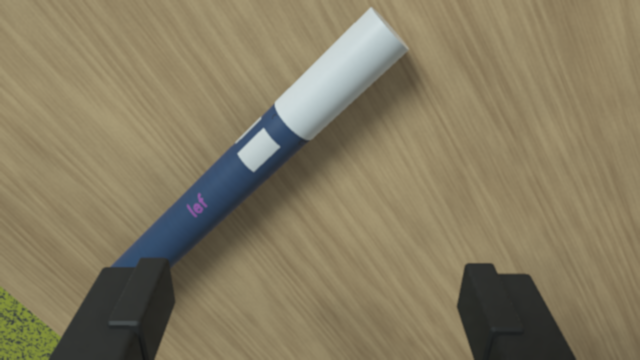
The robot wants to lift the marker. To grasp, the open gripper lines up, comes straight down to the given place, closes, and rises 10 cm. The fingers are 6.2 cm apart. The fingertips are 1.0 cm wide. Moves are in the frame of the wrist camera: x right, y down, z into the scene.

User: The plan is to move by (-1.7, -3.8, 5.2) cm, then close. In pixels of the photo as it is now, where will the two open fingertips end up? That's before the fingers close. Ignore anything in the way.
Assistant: (165, 129) and (360, 132)

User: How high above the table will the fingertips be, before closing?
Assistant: 0.8 cm

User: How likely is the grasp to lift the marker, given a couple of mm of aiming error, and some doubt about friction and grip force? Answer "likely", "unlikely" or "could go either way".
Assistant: could go either way

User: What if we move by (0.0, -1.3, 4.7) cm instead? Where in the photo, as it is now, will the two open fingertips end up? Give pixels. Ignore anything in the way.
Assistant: (216, 207) and (418, 210)

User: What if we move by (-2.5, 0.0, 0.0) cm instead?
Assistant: (58, 280) and (346, 285)

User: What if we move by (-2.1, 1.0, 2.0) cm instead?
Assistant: (112, 305) and (354, 309)

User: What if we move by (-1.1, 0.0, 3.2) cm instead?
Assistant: (167, 257) and (389, 261)
